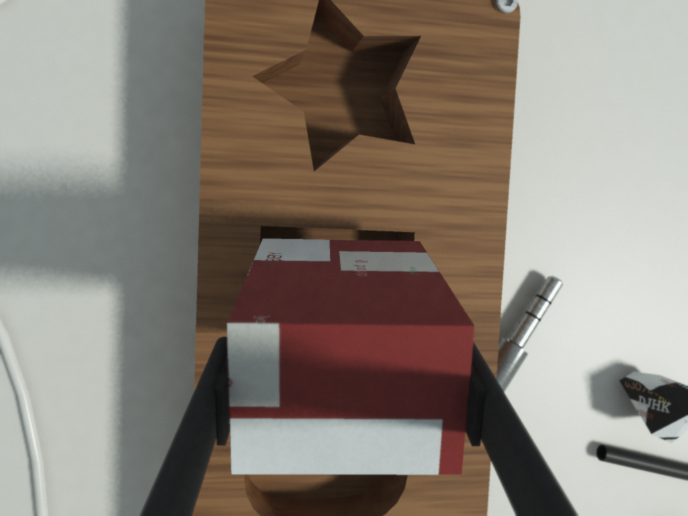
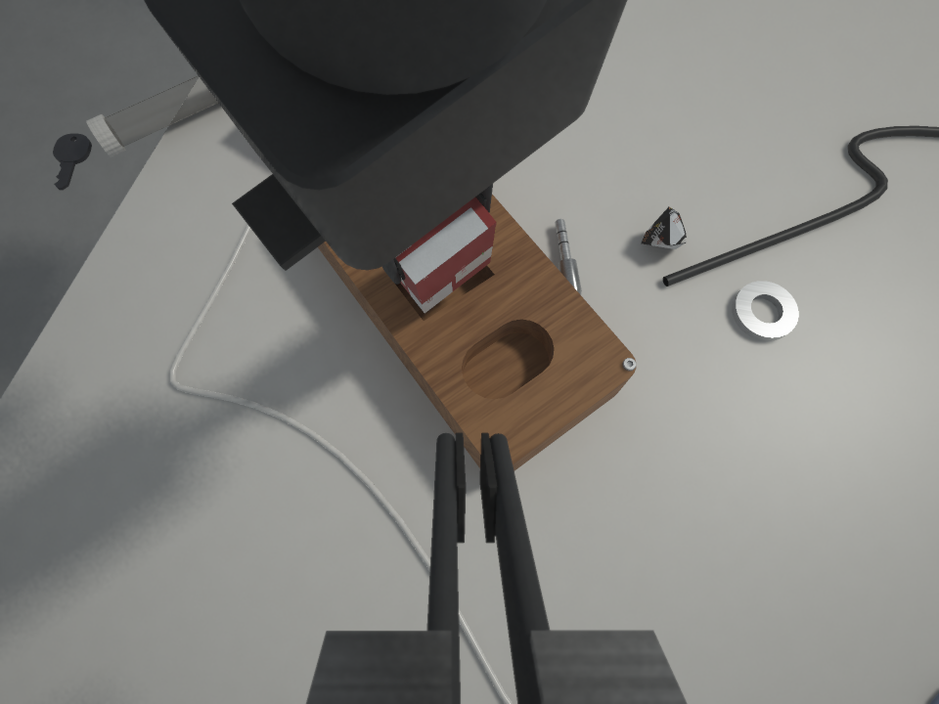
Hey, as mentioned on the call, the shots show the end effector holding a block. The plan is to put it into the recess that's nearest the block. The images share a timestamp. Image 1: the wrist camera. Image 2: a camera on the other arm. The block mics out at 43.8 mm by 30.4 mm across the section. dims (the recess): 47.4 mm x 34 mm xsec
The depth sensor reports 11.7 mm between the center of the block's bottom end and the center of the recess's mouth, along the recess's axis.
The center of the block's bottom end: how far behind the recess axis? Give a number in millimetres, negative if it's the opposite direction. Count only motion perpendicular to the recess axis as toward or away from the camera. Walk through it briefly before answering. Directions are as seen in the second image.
The second image: leading end at [439, 265], recess at [441, 274]
The first image: leading end at [340, 291], recess at [337, 284]
Let g be the gap along the axis, d the offset away from the second image's camera, and s the offset to the right in the second image
s ≈ -0.6 mm
In the second image it looks 4.7 mm out along the axis: 0.47 g + 0.88 d = 4.7
In the first image it looks 0.9 mm across the axis (down is positive): -1.0 d - 0.06 s = 0.9
Solving: g = 11.6 mm, d = -0.9 mm
Final answer: -0.9

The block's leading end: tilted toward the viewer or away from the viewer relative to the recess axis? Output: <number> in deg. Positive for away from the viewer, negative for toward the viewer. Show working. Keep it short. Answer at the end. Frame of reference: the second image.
Leading end at [439, 265]
50 mm back along its center line: [435, 236]
If it were straight, that would be at [436, 212]
The difference has a component of 22.1 px toward the viewer
At about 1.92 px/mm, that's 22.1 / 1.92 = 11.5 mm
Its rear end leans asin(11.5 / 50) = 13° that way, so its leading end points away from the viewer
Final answer: +13

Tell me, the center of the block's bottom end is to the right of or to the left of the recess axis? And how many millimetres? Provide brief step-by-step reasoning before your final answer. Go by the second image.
Leading end at [439, 265], recess at [441, 274]
Gap along the axis ≈ 11.7 mm
Pushed straight in, it lands at [440, 276]
Its miss has a component of 1.1 px to the left
Scale that way ≈ 1.83 px/mm
Offset = 1.1 / 1.83 = 0.6 mm
Final answer: 0.6 mm left

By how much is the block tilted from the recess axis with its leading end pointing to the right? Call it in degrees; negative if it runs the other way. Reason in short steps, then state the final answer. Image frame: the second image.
Leading end at [439, 265]
50 mm back along its center line: [435, 236]
If it were straight, that would be at [436, 212]
The difference has a component of 2.2 px to the left
At about 2.23 px/mm, that's 2.2 / 2.23 = 1.0 mm
Its rear end leans asin(1.0 / 50) = 1° that way, so its leading end points to the right
Final answer: +1

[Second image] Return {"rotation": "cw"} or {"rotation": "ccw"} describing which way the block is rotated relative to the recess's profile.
{"rotation": "ccw"}
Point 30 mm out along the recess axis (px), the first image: [356, 299]
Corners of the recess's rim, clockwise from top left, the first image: [260, 225], [414, 232], [408, 340], [256, 339]
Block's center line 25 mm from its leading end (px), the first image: [343, 323]
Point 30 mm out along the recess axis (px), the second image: [439, 246]
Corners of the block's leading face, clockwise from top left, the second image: [389, 268], [454, 219], [490, 262], [424, 313]
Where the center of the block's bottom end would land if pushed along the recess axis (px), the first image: [333, 286]

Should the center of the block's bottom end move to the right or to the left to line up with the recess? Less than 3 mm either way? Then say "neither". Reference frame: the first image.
neither

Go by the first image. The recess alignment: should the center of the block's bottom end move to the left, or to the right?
Right
